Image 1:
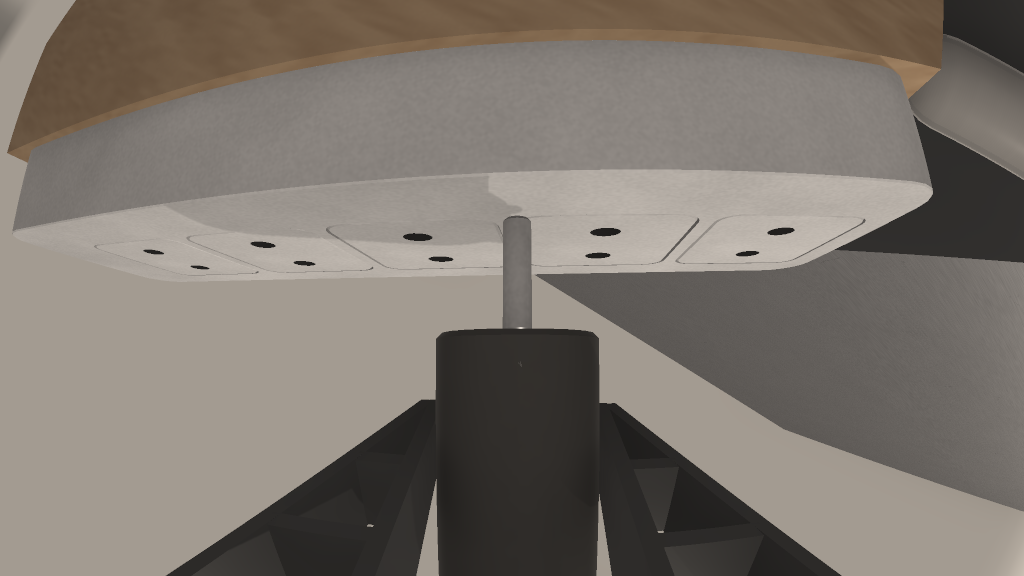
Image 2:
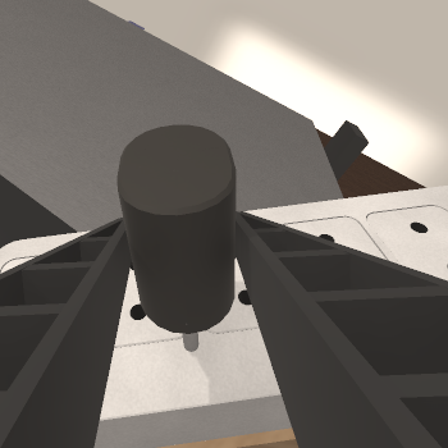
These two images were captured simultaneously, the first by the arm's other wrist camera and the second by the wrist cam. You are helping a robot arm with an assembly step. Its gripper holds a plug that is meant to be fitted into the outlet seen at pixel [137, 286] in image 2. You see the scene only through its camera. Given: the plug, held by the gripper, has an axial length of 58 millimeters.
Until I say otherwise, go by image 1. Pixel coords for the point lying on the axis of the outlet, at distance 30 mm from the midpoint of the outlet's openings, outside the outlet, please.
(605, 395)
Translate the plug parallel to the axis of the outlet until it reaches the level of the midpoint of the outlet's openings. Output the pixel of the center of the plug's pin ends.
(517, 227)
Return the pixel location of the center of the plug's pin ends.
(517, 235)
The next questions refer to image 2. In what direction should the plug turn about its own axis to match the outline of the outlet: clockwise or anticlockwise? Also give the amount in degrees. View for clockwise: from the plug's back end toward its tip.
Anticlockwise, 5°
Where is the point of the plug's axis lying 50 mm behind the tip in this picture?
(177, 188)
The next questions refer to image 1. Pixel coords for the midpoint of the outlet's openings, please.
(601, 245)
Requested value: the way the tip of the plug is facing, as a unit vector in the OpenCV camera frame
[0.00, -0.98, 0.18]
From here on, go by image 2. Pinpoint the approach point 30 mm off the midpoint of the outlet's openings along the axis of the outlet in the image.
(125, 222)
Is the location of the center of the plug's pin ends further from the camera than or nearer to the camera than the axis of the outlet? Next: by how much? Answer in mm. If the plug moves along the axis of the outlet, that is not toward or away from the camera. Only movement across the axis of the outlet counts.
Nearer, 14 mm
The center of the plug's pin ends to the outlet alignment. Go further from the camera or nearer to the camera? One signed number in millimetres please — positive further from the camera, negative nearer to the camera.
14
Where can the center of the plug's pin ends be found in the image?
(189, 314)
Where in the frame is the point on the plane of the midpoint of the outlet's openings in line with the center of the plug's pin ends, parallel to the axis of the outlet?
(189, 317)
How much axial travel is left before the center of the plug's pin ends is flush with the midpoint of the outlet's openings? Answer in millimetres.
1 mm
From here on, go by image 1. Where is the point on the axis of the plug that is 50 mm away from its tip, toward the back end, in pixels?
(517, 522)
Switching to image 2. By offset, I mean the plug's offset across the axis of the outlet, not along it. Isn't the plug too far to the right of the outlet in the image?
Yes
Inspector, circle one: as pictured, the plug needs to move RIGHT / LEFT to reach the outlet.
Left
